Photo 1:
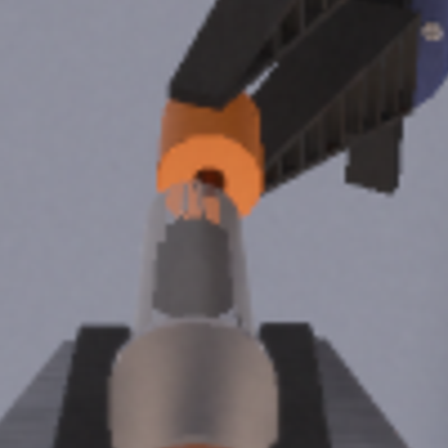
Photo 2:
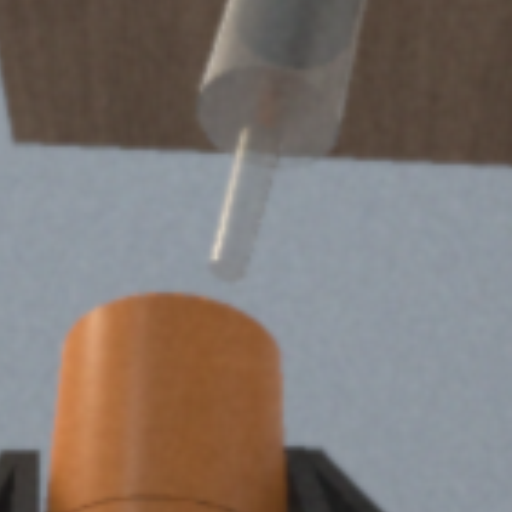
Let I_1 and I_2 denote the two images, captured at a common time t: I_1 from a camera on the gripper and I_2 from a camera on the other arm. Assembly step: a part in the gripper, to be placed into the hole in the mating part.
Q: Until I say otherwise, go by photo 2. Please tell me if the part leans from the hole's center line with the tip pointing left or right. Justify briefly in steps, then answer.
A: Tip at (227, 271)
30 mm back along its center line: (282, 61)
If it were straight, that would be at (227, 61)
The difference has a component of 54.0 px right
At about 8.94 px/mm, that's 54.0 / 8.94 = 6.0 mm
Its rear end leans asin(6.0 / 30) = 12° that way, so its tip points left
Final answer: Left
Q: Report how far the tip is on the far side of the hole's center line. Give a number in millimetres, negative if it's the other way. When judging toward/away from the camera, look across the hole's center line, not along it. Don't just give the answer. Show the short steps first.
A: Photo 2: tip at (227, 271), hole at (171, 357)
Photo 1: tip at (193, 190), hole at (209, 182)
Let g be the gap along the axis, d the offset away from photo 2's camera, and s the offset to the right in photo 2
s ≈ 4.9 mm
In photo 2 it looks 8.4 mm out along the axis: 0.82 g - 0.57 d + 0.01 s = 8.4
In photo 1 it looks -2.8 mm across the axis (right is positive): -1.0 d - 0.02 s = -2.8
Solving: g = 12.1 mm, d = 2.7 mm
Final answer: 2.7
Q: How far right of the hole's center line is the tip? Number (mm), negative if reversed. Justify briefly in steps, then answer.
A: Tip at (227, 271), hole at (171, 357)
Gap along the axis ≈ 12.1 mm
Pushed straight in, it lands at (227, 377)
Its miss has a component of 55.8 px right
Scale that way ≈ 11.27 px/mm
Offset = 55.8 / 11.27 = 5.0 mm
Final answer: 5.0
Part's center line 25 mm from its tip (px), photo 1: (193, 238)
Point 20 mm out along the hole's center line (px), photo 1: (208, 239)
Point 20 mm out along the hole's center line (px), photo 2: (178, 189)
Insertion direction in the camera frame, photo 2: [-0.08, 0.68, -0.73]
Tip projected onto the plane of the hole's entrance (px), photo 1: (194, 157)
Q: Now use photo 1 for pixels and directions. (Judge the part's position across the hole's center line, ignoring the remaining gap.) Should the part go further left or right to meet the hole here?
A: right
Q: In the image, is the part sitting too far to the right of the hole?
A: No
